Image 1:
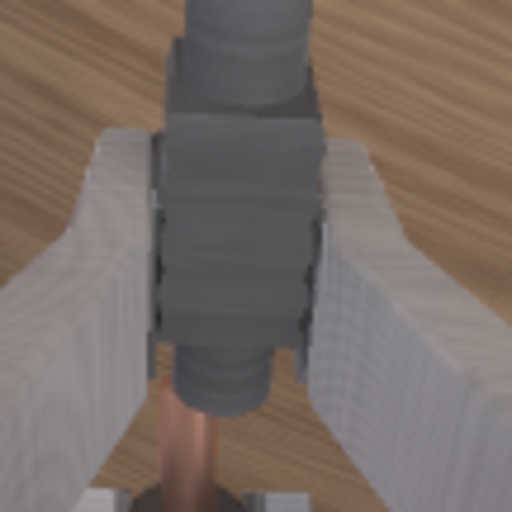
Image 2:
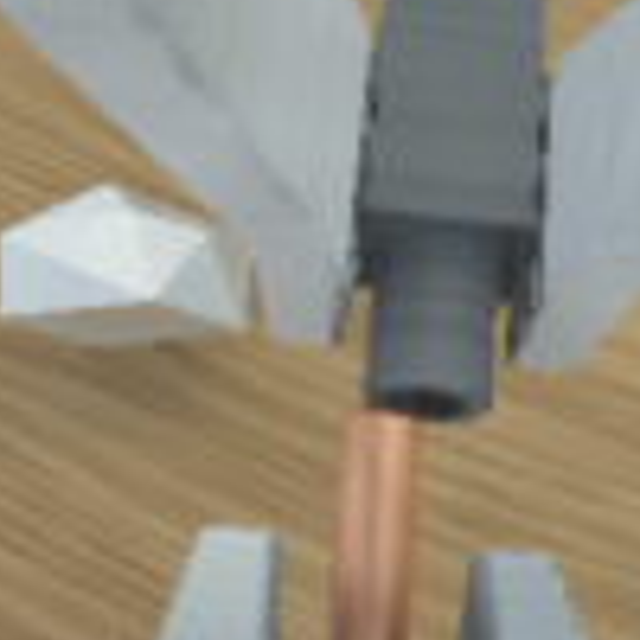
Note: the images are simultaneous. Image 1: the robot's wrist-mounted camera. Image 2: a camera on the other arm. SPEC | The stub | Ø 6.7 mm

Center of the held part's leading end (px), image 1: (220,386)
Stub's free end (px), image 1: (189,380)
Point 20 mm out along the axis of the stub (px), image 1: (192,239)
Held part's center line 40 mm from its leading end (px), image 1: (243,75)
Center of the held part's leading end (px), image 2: (426,404)
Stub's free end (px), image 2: (382,410)
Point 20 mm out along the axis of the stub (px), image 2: (398,197)
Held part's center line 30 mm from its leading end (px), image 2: (452,92)
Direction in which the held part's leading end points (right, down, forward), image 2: [-0.06, 0.84, -0.54]
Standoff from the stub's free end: 0 mm
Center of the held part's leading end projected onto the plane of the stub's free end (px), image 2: (425,409)
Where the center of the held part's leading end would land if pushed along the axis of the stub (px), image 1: (220,388)
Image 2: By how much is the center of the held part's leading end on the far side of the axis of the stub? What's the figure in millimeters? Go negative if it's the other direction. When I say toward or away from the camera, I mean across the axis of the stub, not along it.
-1
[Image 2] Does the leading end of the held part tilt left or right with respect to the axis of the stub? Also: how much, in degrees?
Left, 1.3°
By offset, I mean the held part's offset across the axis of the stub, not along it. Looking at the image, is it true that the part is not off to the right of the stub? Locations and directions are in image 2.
No
